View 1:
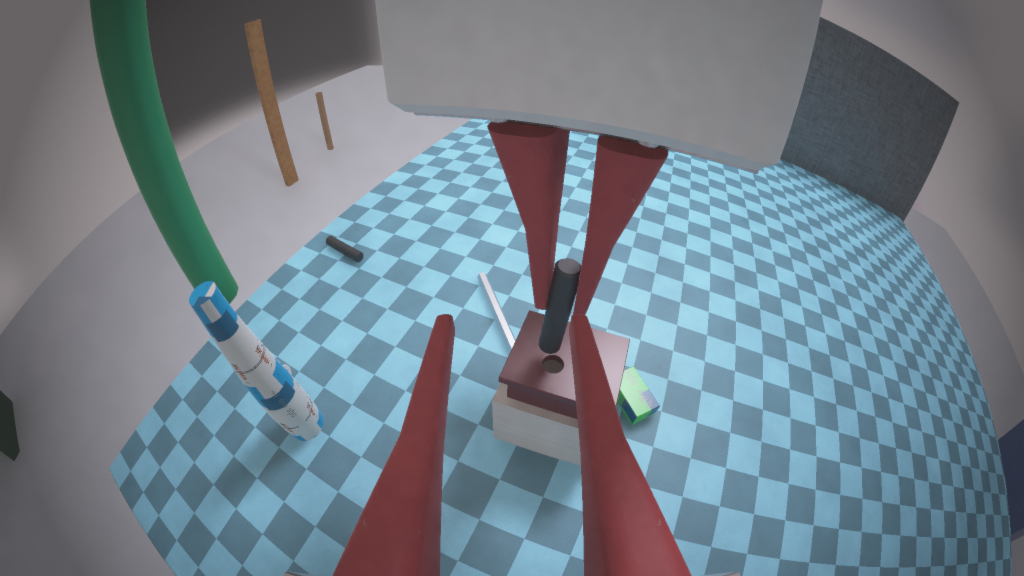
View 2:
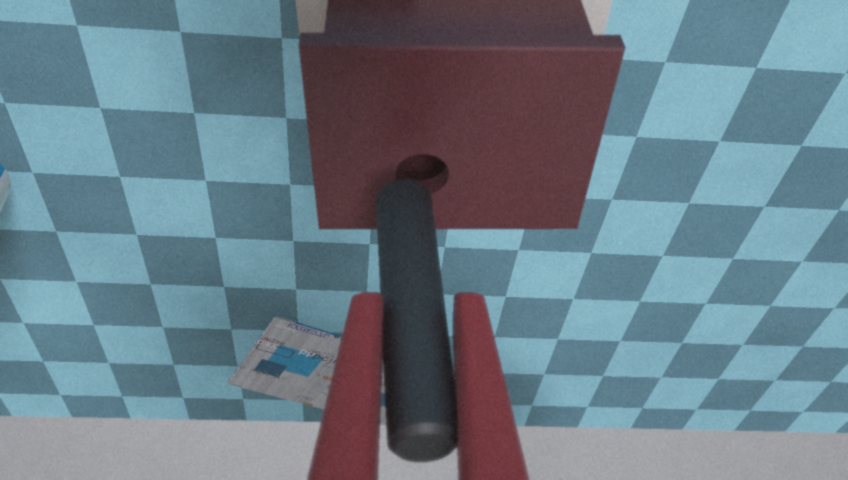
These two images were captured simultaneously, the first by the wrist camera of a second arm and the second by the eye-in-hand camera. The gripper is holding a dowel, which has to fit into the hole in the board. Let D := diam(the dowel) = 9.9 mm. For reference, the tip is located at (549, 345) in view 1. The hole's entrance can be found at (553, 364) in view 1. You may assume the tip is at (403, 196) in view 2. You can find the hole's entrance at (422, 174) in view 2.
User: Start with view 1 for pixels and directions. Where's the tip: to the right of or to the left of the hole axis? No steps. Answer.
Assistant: left
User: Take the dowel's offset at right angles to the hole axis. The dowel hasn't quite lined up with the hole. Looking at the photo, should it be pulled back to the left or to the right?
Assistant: It should be pulled back to the right.
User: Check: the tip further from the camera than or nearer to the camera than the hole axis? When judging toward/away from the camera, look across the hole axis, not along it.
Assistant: further
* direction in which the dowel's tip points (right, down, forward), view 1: [-0.07, 0.69, 0.72]
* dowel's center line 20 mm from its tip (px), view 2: (410, 283)
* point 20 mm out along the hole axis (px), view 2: (425, 253)
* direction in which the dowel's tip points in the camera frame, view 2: [-0.07, -0.73, 0.68]
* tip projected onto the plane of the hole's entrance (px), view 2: (402, 163)
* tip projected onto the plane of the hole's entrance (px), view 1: (547, 356)
